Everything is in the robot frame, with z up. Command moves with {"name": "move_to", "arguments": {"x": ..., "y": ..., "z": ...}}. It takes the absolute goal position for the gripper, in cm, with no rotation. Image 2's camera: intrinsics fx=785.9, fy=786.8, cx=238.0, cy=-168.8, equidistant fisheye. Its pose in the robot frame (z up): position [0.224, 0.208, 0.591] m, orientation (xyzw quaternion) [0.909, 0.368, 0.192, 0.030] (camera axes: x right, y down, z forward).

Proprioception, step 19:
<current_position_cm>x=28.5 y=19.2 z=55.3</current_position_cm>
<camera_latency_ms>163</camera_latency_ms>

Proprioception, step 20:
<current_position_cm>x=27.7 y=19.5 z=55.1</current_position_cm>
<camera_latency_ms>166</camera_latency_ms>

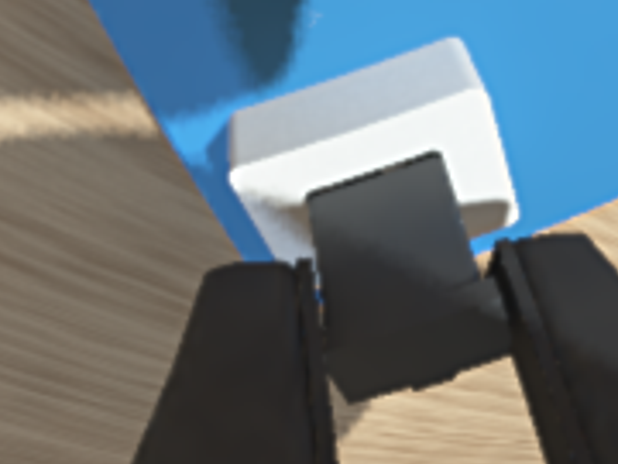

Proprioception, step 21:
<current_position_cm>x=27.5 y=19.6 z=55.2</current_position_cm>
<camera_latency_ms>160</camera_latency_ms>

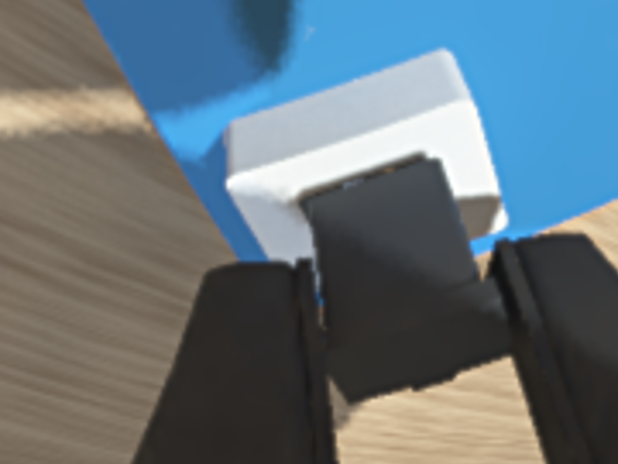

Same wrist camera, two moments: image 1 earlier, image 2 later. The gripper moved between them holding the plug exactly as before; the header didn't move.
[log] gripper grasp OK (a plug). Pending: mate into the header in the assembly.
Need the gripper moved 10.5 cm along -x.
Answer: {"name": "move_to", "arguments": {"x": 17.0, "y": 19.6, "z": 55.2}}
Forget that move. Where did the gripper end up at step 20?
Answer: x=27.7 y=19.5 z=55.1
